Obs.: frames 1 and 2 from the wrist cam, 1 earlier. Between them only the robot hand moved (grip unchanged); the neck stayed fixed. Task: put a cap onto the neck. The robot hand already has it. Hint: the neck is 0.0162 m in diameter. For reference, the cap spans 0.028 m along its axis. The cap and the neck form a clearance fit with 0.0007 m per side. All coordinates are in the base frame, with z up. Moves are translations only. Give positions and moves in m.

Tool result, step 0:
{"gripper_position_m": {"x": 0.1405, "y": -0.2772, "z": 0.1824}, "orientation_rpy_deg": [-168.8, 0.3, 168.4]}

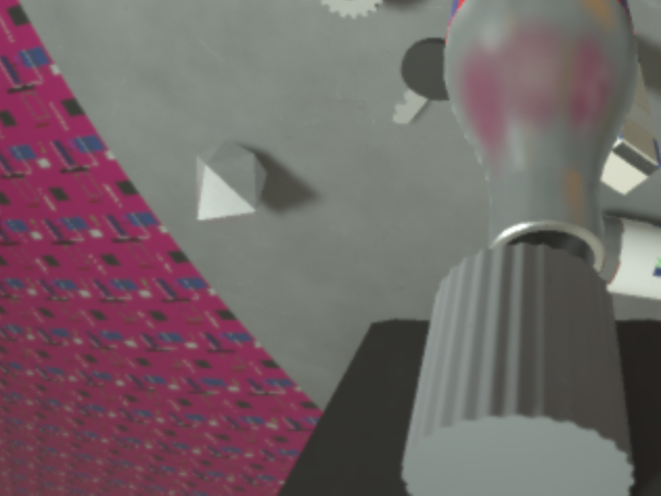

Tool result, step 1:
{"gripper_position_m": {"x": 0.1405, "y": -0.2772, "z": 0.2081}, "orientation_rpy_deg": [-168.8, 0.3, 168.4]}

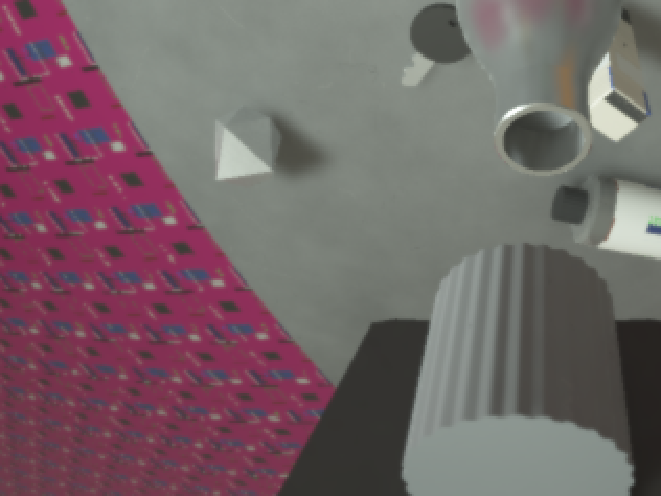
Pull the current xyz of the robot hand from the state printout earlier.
{"x": 0.1405, "y": -0.2772, "z": 0.2081}
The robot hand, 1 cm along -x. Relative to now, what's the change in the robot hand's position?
{"x": -0.0100, "y": 0.0000, "z": 0.0000}
